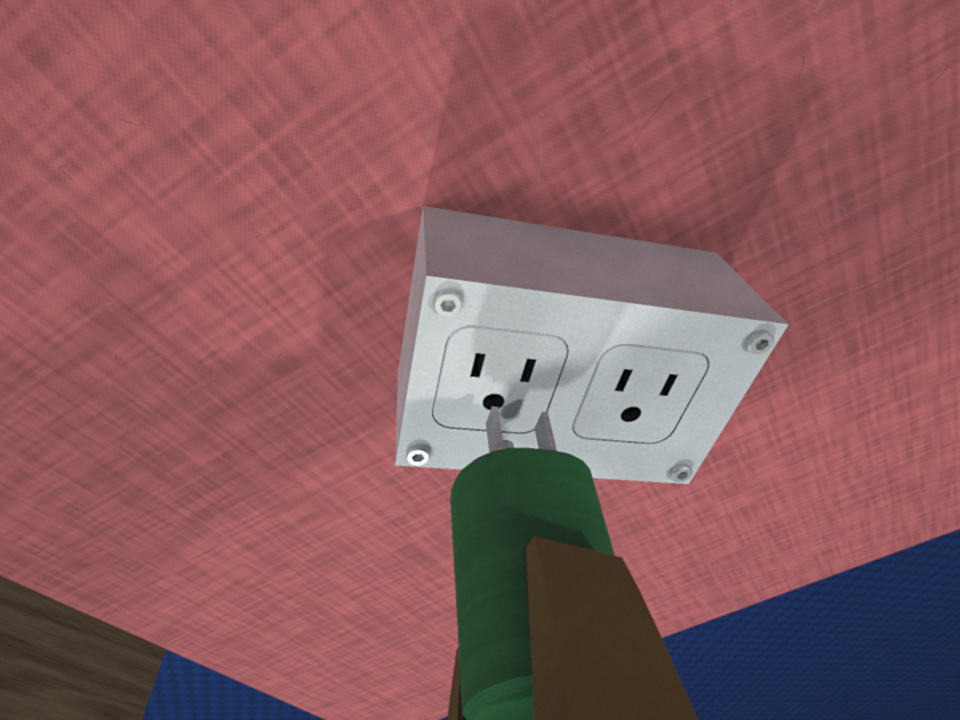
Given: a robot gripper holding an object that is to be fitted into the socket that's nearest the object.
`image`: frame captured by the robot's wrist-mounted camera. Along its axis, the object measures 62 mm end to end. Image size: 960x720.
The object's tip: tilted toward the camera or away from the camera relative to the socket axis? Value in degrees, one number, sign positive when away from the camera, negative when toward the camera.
-6
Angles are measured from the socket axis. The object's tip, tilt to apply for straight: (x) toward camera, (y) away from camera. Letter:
y
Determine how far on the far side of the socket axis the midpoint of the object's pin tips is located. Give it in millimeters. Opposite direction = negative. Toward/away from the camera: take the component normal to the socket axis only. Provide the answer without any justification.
+10.5
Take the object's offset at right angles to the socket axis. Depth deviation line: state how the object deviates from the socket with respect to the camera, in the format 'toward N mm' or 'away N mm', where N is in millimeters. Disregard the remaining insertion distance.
away 10.5 mm
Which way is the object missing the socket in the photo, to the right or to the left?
It's missing it to the right.
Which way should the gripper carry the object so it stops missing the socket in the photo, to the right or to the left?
It should carry it to the left.
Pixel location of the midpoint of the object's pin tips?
(510, 429)
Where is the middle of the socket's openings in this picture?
(498, 384)
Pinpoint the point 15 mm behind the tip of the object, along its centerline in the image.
(519, 480)
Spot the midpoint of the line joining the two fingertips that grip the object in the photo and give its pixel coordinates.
(531, 603)
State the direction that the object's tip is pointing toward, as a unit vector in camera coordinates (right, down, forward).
[-0.09, -0.68, 0.72]
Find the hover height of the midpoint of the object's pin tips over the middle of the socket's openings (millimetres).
6.0 mm
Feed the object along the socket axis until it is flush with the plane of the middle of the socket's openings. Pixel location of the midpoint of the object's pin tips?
(507, 413)
